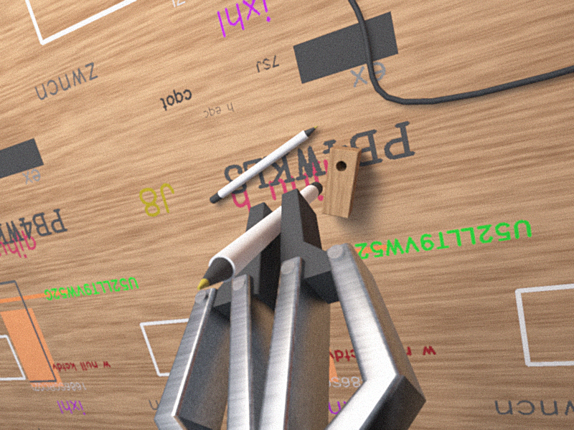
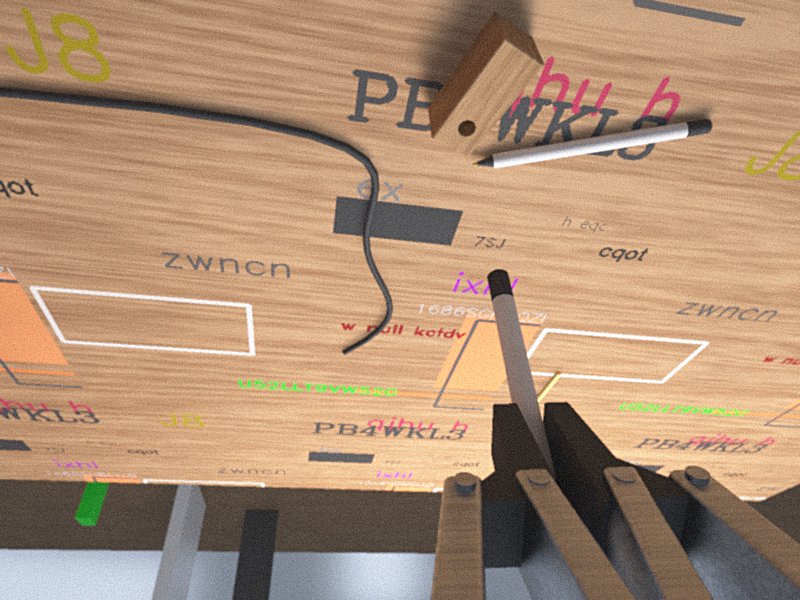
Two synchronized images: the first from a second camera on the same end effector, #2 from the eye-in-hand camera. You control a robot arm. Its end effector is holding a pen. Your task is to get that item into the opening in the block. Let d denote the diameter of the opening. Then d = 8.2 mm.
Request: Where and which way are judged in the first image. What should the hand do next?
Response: It's lined up and straight, so slide it straight in.
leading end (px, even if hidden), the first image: (316, 188)
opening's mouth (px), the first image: (341, 166)
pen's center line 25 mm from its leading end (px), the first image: (305, 197)
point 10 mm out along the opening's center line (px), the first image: (339, 168)
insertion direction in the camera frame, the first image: [0.29, -0.25, 0.92]
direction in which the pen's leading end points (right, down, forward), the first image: [0.30, -0.25, 0.92]
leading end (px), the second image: (497, 274)
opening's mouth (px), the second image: (466, 128)
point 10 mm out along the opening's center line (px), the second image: (469, 141)
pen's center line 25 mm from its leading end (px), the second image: (510, 333)
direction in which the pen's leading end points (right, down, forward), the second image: [-0.03, -0.78, 0.63]
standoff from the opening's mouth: 89.5 mm
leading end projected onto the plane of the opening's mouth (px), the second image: (466, 128)
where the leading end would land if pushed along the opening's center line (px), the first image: (341, 166)
